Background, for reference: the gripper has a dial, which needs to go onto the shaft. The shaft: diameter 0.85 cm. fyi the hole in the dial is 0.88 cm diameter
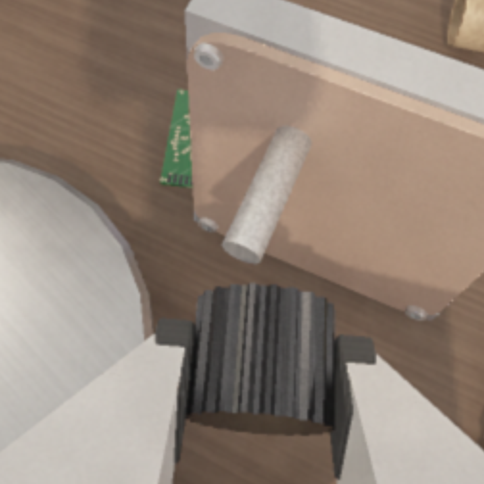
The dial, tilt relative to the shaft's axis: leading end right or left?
Left
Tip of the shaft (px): (241, 252)
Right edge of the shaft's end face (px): (260, 261)
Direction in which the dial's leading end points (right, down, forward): [0.08, -0.86, 0.50]
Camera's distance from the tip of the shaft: 13.8 cm
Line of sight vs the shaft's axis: 70.1 deg
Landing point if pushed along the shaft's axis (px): (278, 275)
